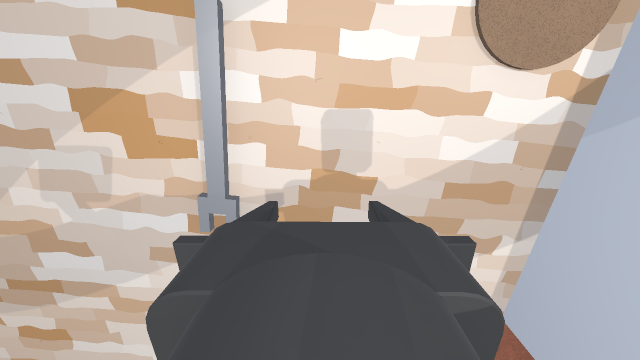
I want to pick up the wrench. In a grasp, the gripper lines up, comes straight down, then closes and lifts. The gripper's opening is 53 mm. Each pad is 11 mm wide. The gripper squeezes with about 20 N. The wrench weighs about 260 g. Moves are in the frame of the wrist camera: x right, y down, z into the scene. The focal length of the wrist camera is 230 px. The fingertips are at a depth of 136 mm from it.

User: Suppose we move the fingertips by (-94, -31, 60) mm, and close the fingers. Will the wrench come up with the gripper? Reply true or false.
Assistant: false

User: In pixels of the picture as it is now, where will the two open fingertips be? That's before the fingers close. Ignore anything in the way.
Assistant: (180, 163) and (242, 163)

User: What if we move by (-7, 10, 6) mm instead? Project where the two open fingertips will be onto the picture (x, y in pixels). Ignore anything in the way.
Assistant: (268, 223) and (353, 223)

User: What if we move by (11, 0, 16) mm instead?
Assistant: (298, 205) and (379, 205)

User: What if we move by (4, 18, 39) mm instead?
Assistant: (293, 225) and (362, 225)

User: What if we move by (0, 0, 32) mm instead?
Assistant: (286, 203) and (359, 203)

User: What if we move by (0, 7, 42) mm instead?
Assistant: (287, 211) and (356, 211)

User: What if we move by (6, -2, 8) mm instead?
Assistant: (291, 204) and (376, 204)
